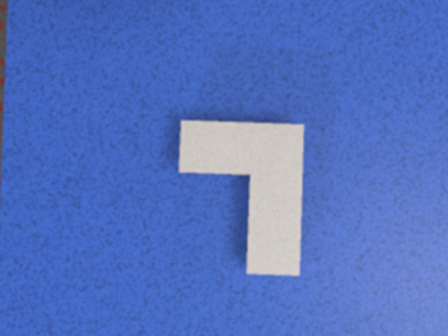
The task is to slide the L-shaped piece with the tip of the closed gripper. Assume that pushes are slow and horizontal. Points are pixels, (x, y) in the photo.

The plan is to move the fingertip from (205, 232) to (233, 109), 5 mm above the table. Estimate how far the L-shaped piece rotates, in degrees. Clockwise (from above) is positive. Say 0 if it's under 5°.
49
